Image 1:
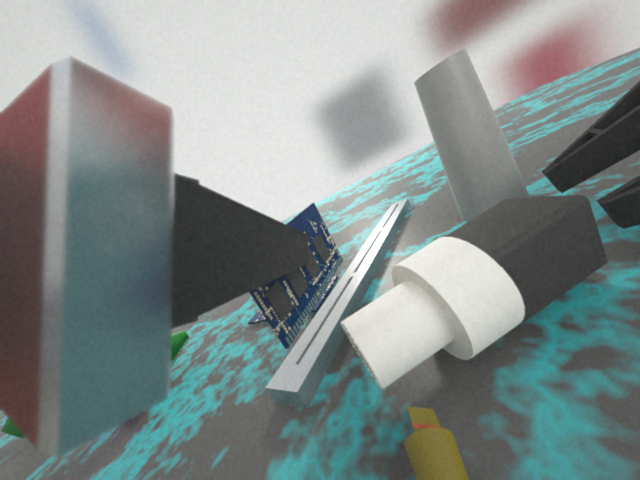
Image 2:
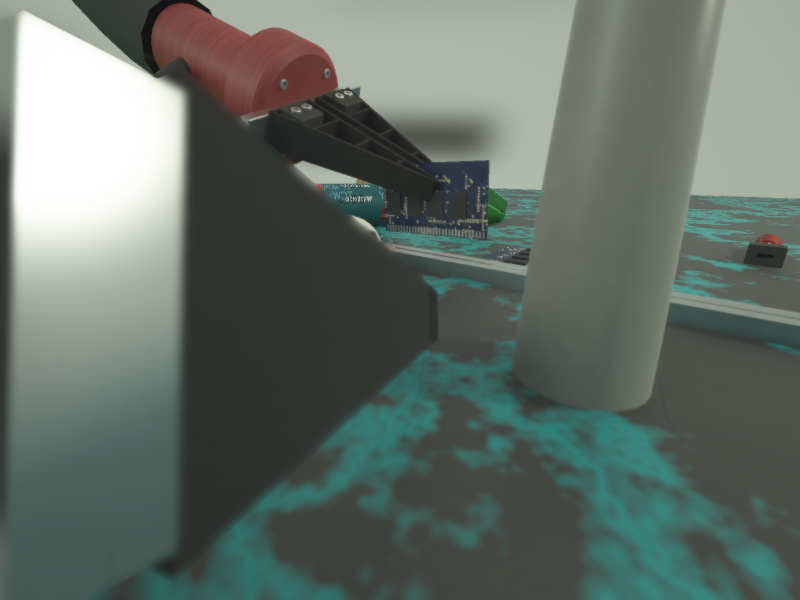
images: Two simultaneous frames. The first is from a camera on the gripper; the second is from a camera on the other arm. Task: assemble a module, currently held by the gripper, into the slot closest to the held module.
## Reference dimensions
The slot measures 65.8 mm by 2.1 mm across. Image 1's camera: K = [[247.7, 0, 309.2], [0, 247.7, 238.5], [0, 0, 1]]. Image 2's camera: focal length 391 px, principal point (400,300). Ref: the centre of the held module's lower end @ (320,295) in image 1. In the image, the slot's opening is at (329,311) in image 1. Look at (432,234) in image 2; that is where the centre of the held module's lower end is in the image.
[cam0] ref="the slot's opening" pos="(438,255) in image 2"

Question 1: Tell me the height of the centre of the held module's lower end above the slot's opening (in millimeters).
11.6 mm
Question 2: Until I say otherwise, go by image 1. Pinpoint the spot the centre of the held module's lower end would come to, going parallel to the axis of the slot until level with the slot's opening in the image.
(331,314)
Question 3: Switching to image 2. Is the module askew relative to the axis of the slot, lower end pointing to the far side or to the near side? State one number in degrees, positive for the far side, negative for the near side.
1
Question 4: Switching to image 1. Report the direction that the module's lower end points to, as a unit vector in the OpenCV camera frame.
[0.46, 0.86, 0.24]
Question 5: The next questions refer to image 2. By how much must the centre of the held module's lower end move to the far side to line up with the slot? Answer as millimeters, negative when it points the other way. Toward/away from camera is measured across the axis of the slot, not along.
0.6
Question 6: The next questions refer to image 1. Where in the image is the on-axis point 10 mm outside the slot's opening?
(320,295)
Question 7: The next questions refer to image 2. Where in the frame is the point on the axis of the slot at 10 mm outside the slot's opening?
(439,237)
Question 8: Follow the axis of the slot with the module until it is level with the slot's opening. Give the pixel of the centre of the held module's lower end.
(431,255)
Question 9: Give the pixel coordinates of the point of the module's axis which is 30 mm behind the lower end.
(431,178)
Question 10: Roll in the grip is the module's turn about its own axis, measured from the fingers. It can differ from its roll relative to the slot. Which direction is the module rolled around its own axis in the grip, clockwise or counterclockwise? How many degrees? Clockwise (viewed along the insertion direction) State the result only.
Clockwise, 1 degree
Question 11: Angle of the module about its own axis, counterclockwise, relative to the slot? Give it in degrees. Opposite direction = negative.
2
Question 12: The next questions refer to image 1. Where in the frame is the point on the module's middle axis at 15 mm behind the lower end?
(306,270)
